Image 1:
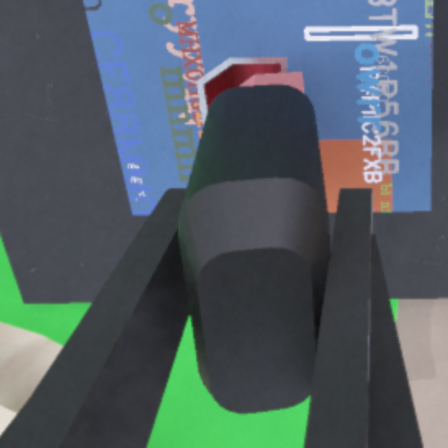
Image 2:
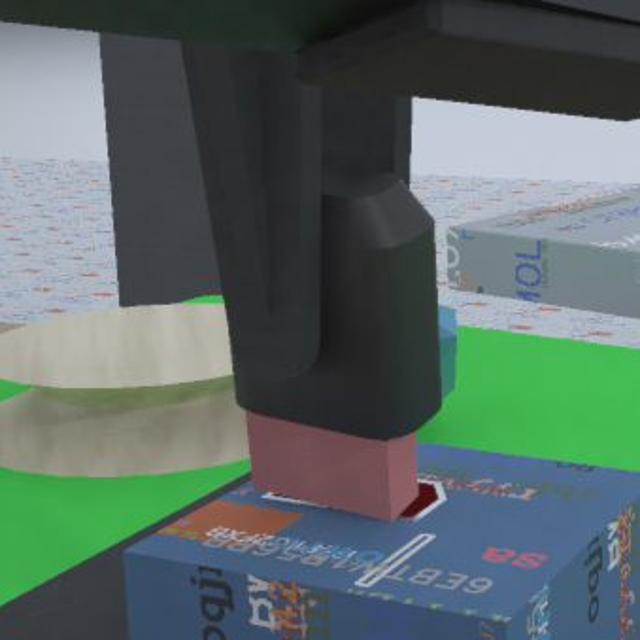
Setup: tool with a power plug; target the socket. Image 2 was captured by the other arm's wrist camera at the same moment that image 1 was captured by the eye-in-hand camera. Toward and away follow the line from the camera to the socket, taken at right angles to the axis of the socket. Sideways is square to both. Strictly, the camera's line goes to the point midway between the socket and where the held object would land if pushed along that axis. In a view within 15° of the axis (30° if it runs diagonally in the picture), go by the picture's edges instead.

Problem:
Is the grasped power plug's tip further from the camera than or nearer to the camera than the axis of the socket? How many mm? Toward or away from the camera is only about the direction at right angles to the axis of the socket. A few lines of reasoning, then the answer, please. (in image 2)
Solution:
Image 2: tip at (344, 484), socket at (363, 491)
Image 1: tip at (268, 137), socket at (248, 126)
Let g be the gap along the axis, d the offset away from image 2's camera, and s the offset to the right in image 2
s ≈ -2.8 mm
In image 2 it looks 1.2 mm out along the axis: 0.94 g + 0.34 d = 1.2
In image 1 it looks 3.9 mm across the axis (right is positive): -0.54 d - 0.84 s = 3.9
Solving: g = 2.3 mm, d = -2.9 mm
Answer: nearer, 2.9 mm

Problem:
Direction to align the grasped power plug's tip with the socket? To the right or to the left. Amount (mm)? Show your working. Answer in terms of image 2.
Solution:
Tip at (344, 484), socket at (363, 491)
Gap along the axis ≈ 2.3 mm
Pushed straight in, it lands at (345, 499)
Its miss has a component of 18.8 px to the left
Scale that way ≈ 6.61 px/mm
Offset = 18.8 / 6.61 = 2.8 mm
Answer: right, 2.8 mm

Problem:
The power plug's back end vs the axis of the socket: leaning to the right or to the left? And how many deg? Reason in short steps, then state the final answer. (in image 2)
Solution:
Tip at (344, 484)
30 mm back along its center line: (331, 302)
If it were straight, that would be at (336, 290)
The difference has a component of 5.1 px to the left
At about 6.96 px/mm, that's 5.1 / 6.96 = 0.7 mm
Its back end leans asin(0.7 / 30) = 1° that way, so its tip points to the right
Answer: left, 1°

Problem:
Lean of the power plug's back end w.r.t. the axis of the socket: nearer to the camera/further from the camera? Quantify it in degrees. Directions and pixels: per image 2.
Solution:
nearer, 10°
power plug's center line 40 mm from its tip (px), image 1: (262, 282)
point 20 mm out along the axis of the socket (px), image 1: (221, 191)
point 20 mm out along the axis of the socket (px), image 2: (358, 365)
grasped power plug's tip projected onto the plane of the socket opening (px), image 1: (270, 130)

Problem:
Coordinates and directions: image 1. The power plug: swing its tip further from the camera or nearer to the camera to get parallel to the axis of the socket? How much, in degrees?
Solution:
nearer, 8°

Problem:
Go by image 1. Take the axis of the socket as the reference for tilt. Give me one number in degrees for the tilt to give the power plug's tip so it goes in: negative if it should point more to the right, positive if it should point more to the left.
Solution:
-7°

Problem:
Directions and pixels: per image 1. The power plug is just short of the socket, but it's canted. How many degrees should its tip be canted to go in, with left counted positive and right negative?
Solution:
-7°
